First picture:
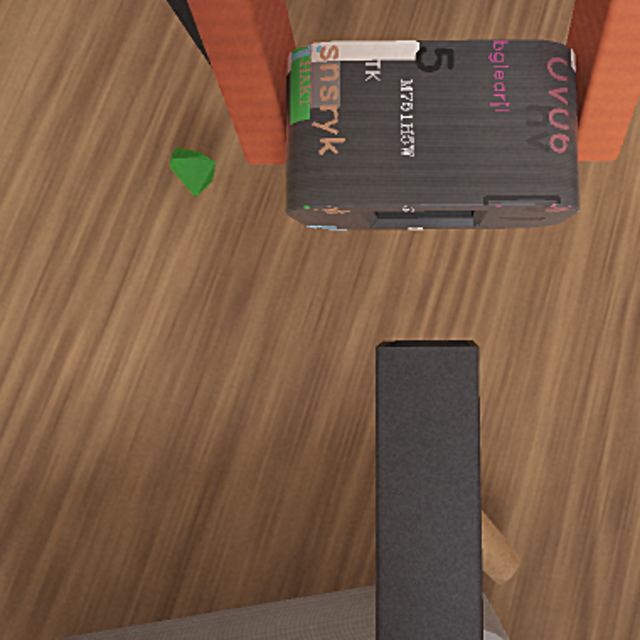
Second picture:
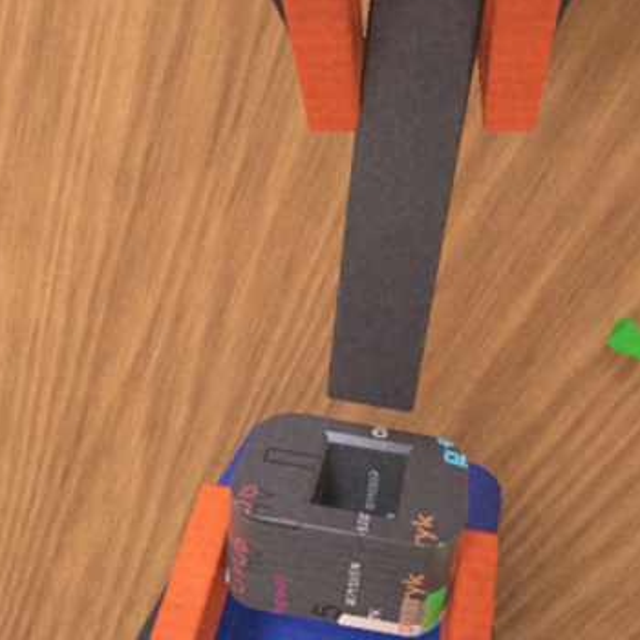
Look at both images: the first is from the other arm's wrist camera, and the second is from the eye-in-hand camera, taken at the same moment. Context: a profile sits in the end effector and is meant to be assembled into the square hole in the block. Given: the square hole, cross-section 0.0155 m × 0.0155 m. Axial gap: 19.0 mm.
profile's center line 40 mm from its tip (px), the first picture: (429, 613)
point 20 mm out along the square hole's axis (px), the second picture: (374, 385)
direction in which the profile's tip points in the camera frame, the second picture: [-0.15, 0.91, 0.39]
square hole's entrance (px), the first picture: (424, 219)
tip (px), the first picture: (427, 343)
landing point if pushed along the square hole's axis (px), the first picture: (426, 222)
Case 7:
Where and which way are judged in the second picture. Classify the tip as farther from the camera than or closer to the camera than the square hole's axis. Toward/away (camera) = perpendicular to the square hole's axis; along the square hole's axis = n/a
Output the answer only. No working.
farther
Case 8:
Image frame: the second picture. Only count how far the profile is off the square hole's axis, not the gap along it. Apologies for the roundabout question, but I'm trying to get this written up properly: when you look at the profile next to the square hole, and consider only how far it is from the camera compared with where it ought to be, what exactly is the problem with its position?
It's too far from the camera
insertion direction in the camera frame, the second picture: [-0.15, 0.91, 0.39]
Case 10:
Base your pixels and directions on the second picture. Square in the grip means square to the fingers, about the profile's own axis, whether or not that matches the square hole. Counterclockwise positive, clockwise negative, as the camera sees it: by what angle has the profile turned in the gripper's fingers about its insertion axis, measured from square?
-5.1°
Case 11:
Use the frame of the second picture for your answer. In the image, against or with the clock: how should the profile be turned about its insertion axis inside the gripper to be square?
against the clock
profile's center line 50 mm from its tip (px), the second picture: (415, 104)
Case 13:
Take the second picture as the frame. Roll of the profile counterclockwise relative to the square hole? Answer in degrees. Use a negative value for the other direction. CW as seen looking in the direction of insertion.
0.0
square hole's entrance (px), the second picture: (362, 472)
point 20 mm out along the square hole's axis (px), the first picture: (425, 351)
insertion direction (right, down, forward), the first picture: [-0.01, -1.00, 0.09]
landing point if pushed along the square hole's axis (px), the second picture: (363, 459)
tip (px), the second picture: (375, 377)
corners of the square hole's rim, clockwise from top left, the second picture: (330, 436), (408, 449), (398, 513), (310, 498)
